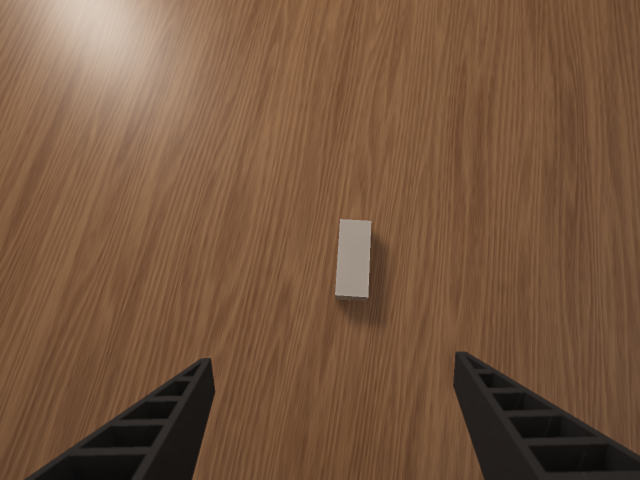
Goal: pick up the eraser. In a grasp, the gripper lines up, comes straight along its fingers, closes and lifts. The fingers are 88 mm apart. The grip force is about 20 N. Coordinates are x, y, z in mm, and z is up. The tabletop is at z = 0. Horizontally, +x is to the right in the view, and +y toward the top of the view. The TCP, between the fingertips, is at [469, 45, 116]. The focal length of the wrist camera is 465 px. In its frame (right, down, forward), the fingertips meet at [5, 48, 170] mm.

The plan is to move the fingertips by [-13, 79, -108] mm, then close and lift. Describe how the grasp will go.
It's held firmly, and lifts cleanly.

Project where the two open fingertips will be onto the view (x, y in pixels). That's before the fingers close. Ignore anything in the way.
[243, 262] and [380, 258]

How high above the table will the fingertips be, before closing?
8 mm

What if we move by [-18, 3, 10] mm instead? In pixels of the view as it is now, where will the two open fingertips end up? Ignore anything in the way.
[155, 362] and [407, 356]

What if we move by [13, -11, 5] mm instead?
[244, 407] and [499, 400]

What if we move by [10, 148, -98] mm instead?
[280, 159] and [411, 154]

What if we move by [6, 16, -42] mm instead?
[250, 346] and [441, 340]
